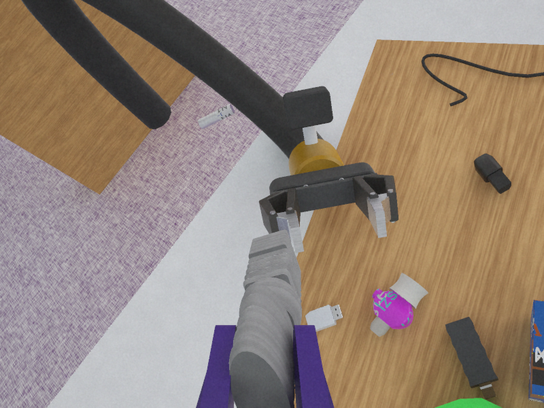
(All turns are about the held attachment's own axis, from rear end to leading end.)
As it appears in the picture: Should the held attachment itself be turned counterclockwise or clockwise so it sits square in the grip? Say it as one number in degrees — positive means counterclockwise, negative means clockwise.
-18.5
